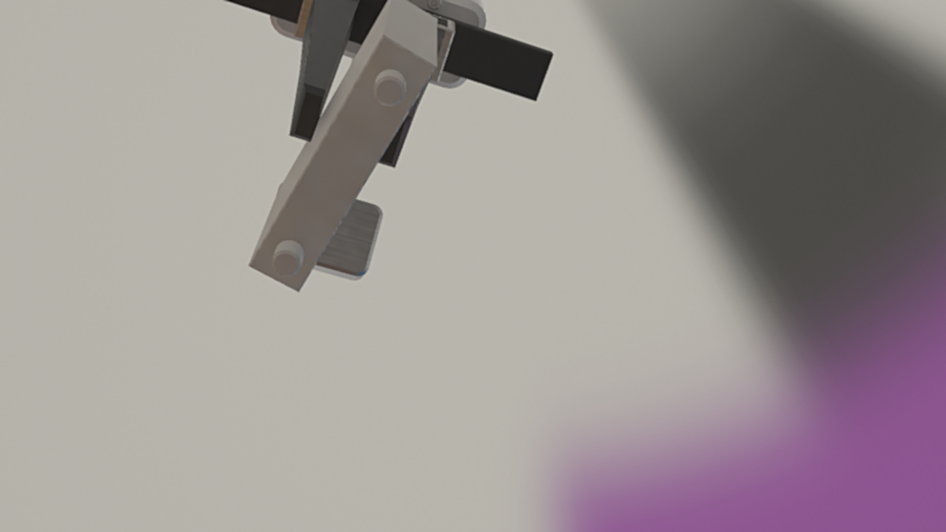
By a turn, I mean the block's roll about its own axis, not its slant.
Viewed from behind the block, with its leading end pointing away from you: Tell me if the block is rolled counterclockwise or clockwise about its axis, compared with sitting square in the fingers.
Counterclockwise
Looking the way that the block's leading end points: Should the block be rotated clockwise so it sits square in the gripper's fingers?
Yes
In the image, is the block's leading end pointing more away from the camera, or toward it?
Toward
